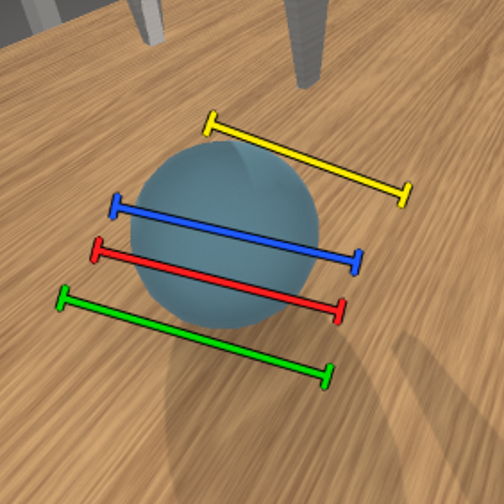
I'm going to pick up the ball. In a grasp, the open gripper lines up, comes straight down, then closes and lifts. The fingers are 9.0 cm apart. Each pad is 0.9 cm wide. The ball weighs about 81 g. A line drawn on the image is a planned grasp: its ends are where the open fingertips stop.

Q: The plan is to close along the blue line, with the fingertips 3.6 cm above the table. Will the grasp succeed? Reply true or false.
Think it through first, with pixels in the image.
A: Open fingertips: (115, 206) and (356, 262)
Way in: clear.
The fingers overlap it by 2.8 cm from their tips.
Width at the pads: 6.1 cm
Once gripped, the pads press on it about 10° from head-on.
Weight: about 81 g
Center of mass: (226, 233), 0.4 cm horizontally from the middle of where it's gripped
The pads can hold that.
Answer: true
